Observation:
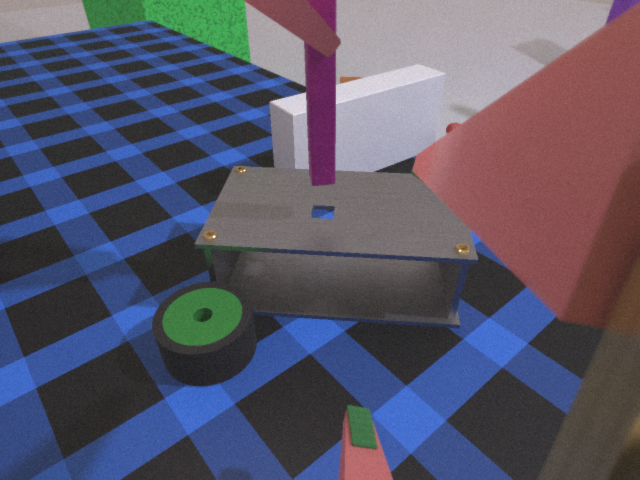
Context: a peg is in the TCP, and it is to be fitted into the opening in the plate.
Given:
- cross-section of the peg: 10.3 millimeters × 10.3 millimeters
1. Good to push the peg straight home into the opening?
Not yet. Roll the peg 14.3 degrees clockwise, as seen from its top. Shift the peg 3.1 mm to the far side. Then guide it straight in.
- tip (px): [322, 178]
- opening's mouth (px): [322, 211]
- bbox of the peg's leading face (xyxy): [308, 171, 335, 186]
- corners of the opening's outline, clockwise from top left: [312, 205], [335, 206], [333, 218], [310, 217]
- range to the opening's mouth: 21.2 cm
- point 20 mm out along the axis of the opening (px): [322, 174]
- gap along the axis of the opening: 19.4 mm
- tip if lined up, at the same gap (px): [322, 175]
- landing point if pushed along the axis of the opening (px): [322, 215]
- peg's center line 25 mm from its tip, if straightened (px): [322, 124]
